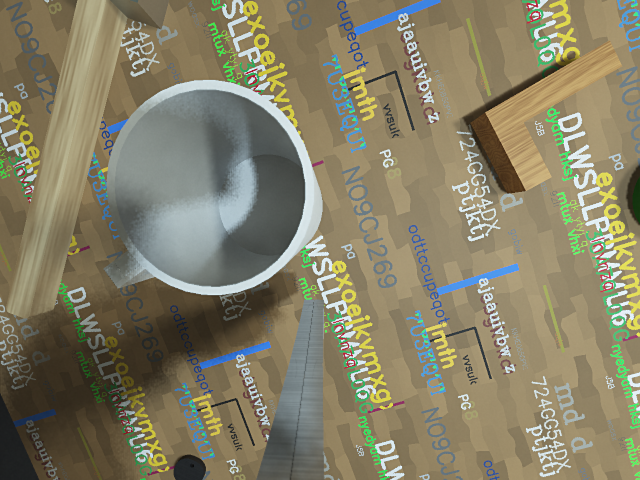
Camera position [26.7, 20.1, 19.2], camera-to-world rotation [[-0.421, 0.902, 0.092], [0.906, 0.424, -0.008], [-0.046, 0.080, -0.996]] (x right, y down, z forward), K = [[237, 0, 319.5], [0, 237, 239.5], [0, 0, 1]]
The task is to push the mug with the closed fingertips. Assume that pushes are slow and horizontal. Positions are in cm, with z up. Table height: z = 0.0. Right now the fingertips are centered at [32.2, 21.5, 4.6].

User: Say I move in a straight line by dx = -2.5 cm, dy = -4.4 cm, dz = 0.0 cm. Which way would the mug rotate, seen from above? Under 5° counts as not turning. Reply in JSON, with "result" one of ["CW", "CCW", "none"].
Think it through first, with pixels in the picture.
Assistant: The push goes from [314, 308] to [268, 243].
In the picture, it goes mostly up.
The center of mass is at [245, 207].
The push's line passes through the center of mass.
Pushing up, through the center of mass, slides it with almost no turn.
Answer: {"result": "none"}
